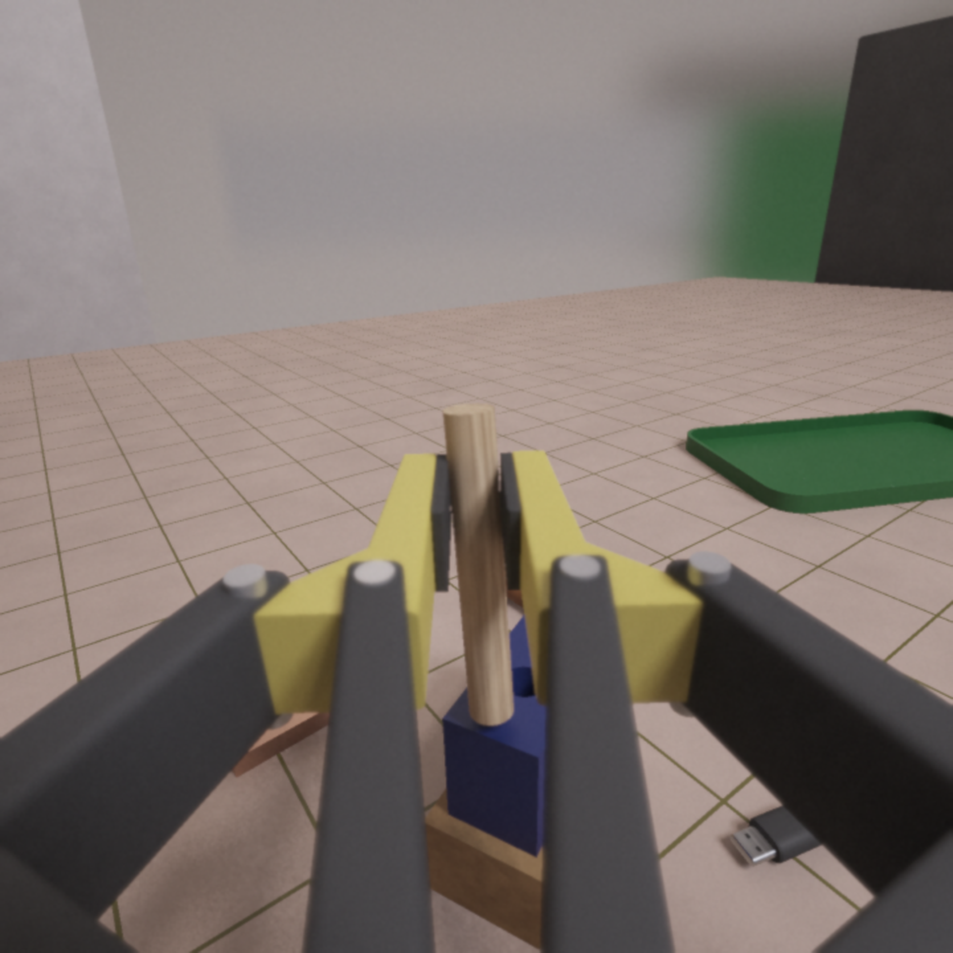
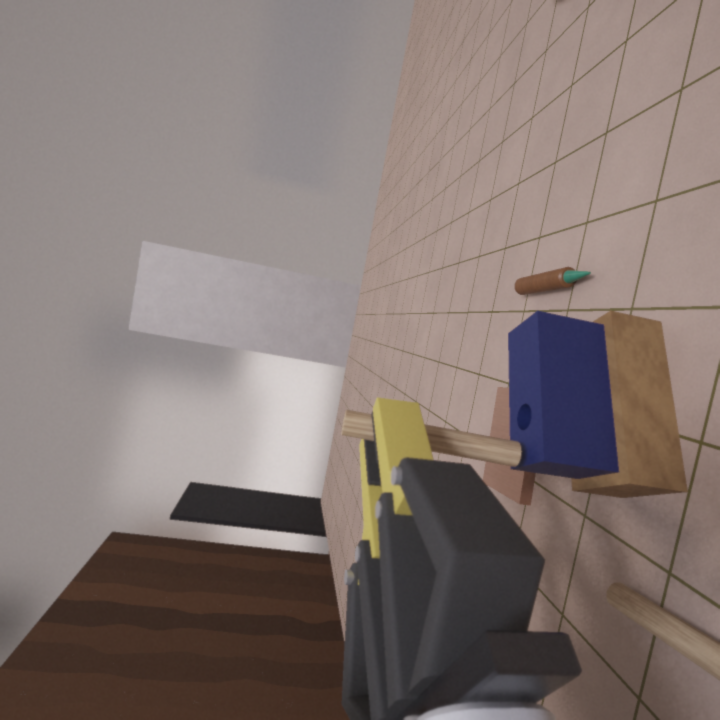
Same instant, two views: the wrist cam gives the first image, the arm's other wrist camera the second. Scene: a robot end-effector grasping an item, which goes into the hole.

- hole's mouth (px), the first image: [524, 681]
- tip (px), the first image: [491, 709]
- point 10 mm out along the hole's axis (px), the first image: [524, 645]
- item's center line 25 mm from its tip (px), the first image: [483, 602]
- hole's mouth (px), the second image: [524, 416]
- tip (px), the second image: [515, 454]
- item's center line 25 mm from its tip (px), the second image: [448, 441]
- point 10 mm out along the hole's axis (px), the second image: [499, 412]
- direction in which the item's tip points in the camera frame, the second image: [0.98, 0.19, 0.07]
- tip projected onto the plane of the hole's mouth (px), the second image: [524, 455]
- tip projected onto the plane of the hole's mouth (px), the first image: [491, 722]
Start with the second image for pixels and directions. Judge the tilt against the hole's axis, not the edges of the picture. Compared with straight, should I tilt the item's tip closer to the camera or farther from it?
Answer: Farther from the camera.
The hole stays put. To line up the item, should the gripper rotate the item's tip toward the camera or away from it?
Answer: Rotate the tip 5° away from the camera.
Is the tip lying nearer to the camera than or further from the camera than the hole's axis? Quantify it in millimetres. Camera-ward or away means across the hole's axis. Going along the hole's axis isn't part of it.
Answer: 3 mm nearer
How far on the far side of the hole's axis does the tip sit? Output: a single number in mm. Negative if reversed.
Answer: -3
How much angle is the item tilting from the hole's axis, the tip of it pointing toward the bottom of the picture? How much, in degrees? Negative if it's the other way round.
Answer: +2
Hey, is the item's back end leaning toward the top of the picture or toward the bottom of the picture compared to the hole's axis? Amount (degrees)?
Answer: 2° up
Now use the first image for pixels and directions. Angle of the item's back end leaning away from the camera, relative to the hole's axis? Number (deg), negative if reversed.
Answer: +5
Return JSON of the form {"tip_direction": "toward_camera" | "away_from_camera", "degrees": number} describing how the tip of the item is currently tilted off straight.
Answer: {"tip_direction": "toward_camera", "degrees": 5}
